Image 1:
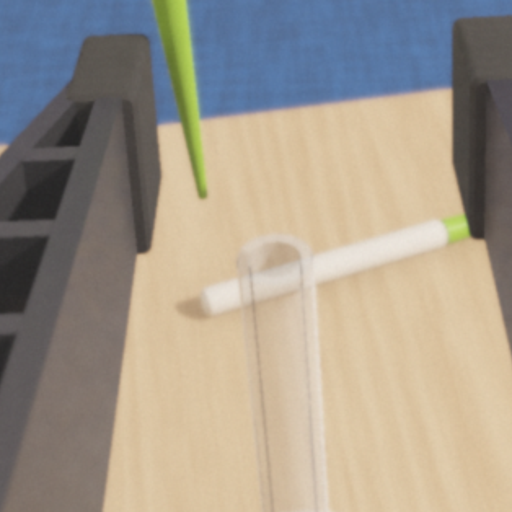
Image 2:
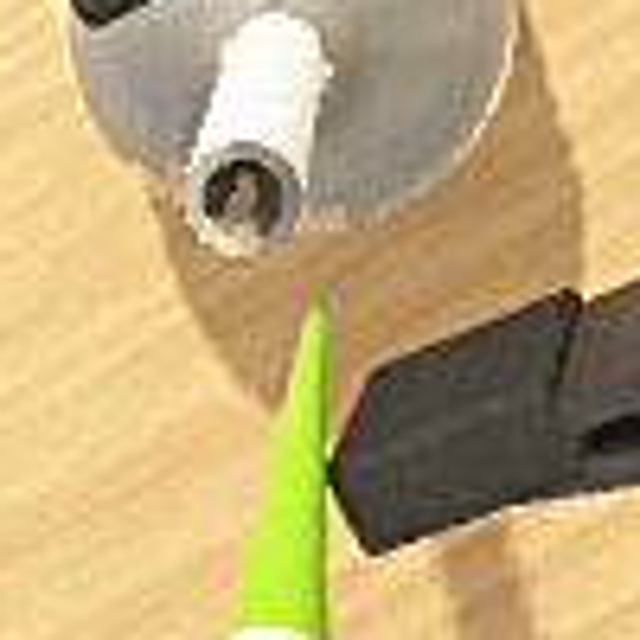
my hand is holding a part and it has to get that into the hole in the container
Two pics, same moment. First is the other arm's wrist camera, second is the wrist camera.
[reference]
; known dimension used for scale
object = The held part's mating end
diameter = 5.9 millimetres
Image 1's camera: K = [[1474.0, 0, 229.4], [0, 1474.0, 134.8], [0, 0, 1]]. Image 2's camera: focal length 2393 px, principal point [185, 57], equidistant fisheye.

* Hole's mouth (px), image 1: [274, 259]
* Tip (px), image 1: [203, 196]
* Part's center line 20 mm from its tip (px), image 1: [176, 46]
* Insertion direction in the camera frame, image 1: [0.08, 0.80, 0.59]
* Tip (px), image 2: [316, 313]
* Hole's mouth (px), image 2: [242, 198]
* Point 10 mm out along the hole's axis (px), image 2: [234, 233]
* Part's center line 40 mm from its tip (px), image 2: [285, 565]
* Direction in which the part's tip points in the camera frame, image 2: [0.09, -0.26, 0.96]
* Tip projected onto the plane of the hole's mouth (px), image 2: [321, 264]
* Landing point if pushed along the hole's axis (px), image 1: [212, 279]
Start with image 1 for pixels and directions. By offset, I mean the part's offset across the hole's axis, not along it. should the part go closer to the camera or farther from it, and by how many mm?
farther from the camera, 2.5 mm
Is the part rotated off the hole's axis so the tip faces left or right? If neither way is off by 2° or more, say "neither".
Right
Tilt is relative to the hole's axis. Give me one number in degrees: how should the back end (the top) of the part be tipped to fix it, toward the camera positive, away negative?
+2°
